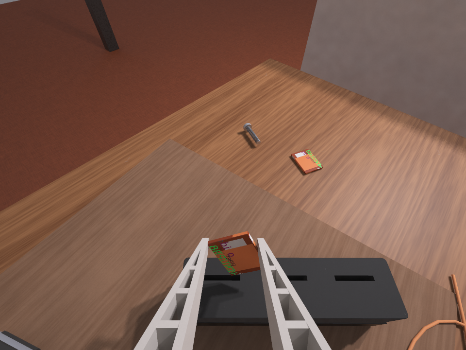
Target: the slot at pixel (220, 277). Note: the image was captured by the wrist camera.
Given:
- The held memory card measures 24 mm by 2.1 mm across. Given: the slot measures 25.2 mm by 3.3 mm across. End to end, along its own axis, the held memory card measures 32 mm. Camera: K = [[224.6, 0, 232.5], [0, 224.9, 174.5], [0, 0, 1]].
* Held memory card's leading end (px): [249, 270]
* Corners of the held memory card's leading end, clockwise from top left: [231, 272], [268, 265], [268, 268], [231, 275]
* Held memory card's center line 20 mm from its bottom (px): [236, 250]
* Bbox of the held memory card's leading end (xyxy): [231, 265, 268, 275]
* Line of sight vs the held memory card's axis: 39 deg
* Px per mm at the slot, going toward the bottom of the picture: 1.7
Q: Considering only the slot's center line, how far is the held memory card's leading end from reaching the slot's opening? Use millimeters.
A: Unclear from nearly end-on: probably 0 to 15 mm. A side view would help.
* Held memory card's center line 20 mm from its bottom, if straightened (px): [251, 260]
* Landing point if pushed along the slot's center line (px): [248, 276]
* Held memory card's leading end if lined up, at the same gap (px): [219, 272]
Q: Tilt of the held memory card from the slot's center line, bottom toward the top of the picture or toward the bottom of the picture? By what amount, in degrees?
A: 17 deg down
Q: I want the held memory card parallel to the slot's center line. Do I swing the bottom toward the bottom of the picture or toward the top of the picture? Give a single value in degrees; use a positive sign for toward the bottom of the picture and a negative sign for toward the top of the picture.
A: -17
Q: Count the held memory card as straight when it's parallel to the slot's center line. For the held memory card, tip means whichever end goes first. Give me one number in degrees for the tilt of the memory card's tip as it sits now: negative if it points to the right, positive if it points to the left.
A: -25°
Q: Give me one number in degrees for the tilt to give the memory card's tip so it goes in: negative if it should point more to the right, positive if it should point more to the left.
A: +25°
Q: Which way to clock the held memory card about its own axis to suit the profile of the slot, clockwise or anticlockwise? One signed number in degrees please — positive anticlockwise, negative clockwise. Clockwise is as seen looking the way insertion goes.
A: 0
